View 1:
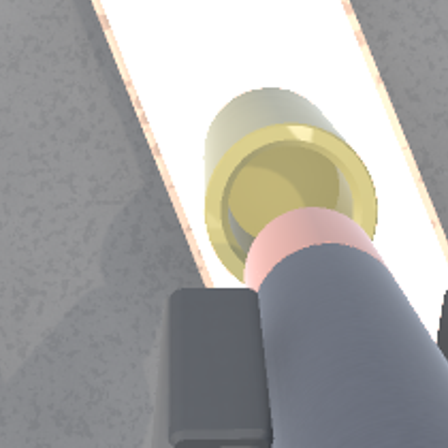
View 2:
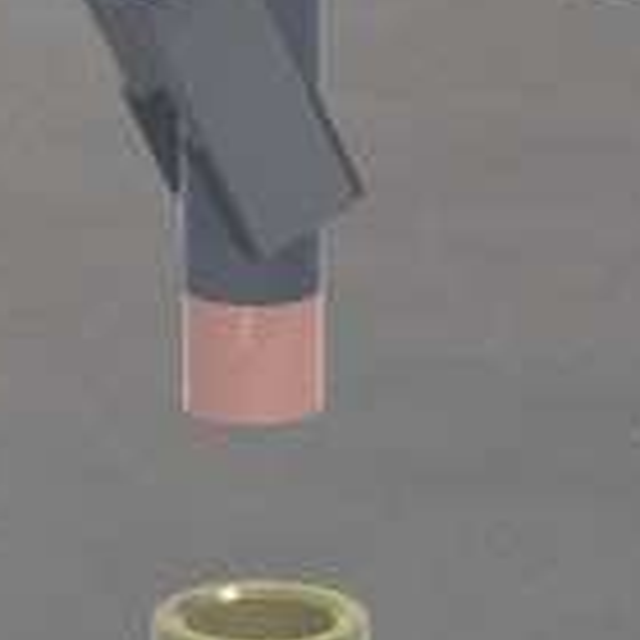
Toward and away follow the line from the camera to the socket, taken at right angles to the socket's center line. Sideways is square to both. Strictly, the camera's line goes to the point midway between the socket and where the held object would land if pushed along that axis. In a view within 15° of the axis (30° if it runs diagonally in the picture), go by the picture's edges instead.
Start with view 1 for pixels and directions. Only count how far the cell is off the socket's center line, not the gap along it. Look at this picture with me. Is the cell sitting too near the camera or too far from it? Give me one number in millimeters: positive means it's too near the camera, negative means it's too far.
-0.8 mm

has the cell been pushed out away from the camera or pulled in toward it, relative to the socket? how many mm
pushed out away from the camera, 0.8 mm

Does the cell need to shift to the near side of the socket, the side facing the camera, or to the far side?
near
